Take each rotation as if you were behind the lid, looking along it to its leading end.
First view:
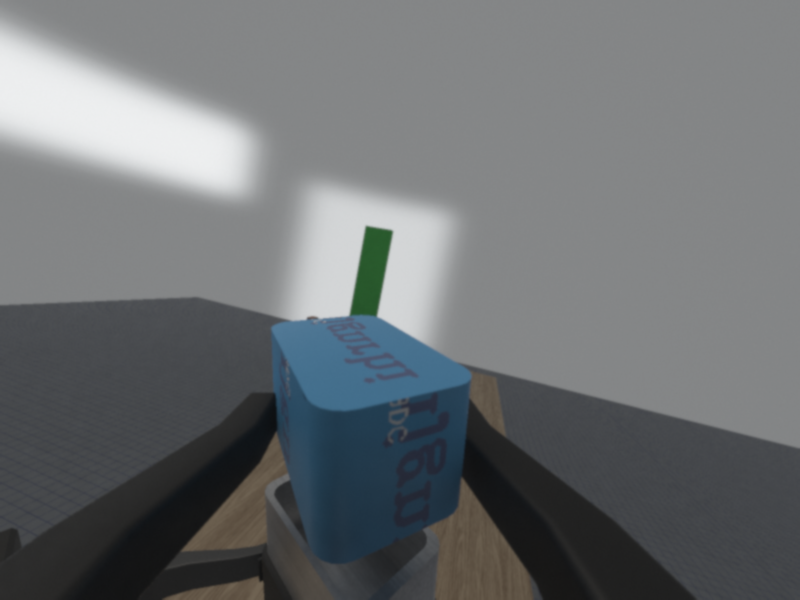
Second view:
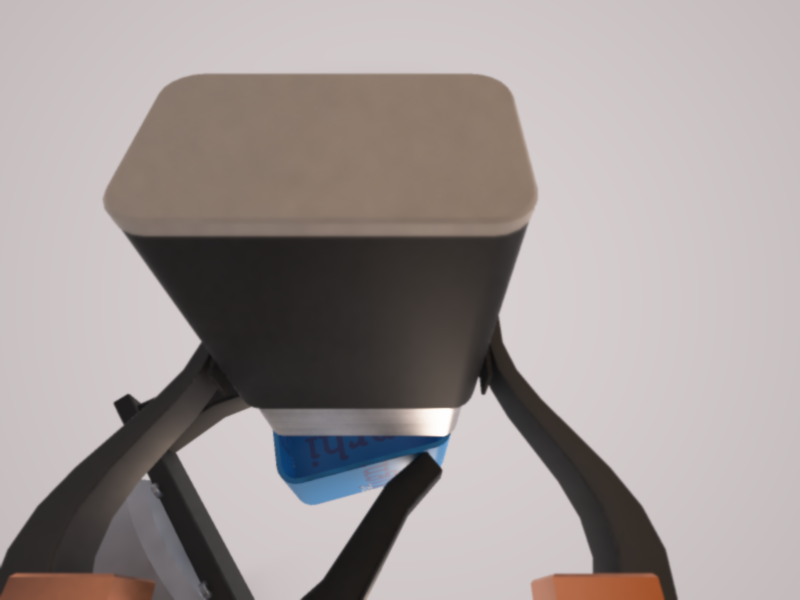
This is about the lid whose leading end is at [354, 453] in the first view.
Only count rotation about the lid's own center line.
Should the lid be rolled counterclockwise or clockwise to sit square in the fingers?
clockwise
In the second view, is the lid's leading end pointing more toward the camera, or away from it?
toward
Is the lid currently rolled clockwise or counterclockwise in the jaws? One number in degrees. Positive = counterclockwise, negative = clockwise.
25
